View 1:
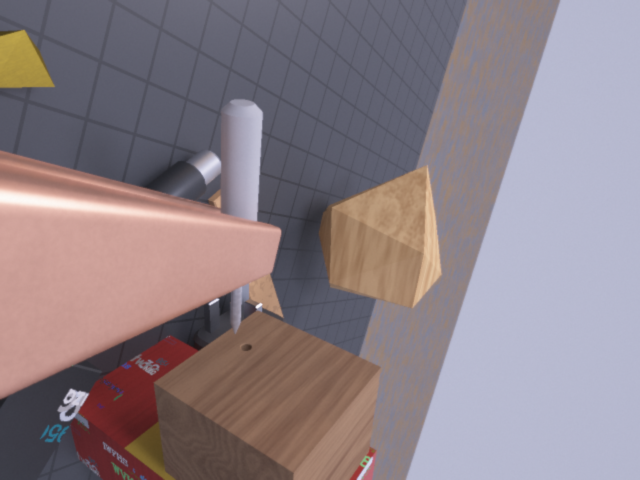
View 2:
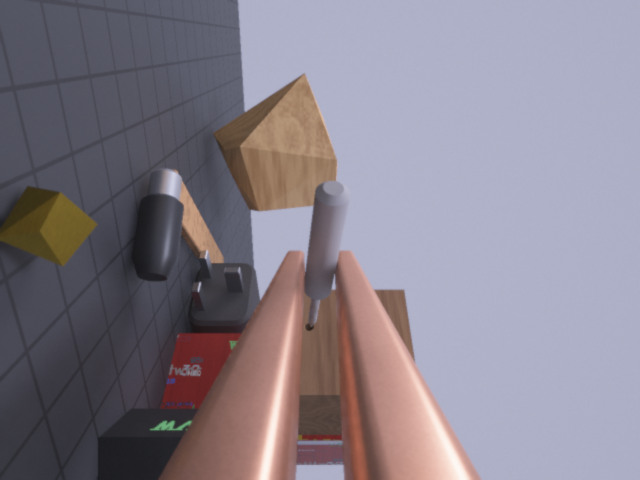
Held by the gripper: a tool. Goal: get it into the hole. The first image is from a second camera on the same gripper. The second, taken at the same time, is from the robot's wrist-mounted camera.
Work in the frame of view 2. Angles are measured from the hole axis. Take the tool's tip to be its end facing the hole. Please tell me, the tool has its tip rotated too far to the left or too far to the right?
Too far to the left.
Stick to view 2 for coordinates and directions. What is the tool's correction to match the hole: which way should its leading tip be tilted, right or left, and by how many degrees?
Right, 5 degrees
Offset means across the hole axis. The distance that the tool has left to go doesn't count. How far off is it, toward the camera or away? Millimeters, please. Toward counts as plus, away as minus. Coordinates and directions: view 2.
+6.2 mm
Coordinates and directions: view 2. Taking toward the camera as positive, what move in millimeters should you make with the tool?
-6.2 mm
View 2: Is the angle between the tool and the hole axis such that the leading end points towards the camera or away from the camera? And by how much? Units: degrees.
2 degrees away
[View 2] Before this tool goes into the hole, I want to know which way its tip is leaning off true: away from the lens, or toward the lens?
Away from the lens
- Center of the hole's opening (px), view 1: (246, 347)
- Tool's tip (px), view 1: (235, 333)
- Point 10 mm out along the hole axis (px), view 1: (245, 322)
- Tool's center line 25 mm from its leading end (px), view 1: (237, 268)
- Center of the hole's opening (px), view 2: (309, 326)
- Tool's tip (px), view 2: (311, 326)
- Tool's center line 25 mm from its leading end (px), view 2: (317, 289)
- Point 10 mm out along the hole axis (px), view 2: (308, 312)
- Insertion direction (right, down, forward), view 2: [0.00, 0.68, 0.73]
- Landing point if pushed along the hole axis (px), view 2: (311, 340)
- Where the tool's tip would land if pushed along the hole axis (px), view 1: (235, 358)
